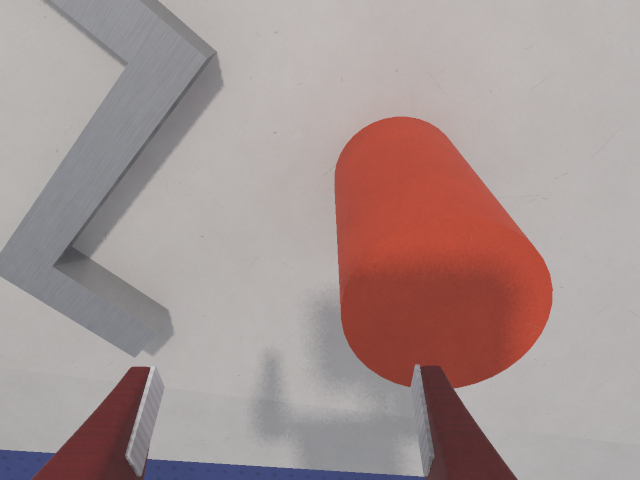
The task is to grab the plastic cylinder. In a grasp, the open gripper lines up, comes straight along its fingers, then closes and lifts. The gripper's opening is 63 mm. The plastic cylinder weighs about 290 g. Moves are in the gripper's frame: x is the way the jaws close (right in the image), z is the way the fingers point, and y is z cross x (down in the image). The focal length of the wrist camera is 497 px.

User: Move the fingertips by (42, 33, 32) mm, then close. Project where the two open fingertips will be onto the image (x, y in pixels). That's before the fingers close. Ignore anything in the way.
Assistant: (327, 348) and (512, 348)

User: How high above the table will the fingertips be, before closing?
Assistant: 96 mm

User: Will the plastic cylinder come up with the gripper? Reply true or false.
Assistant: false
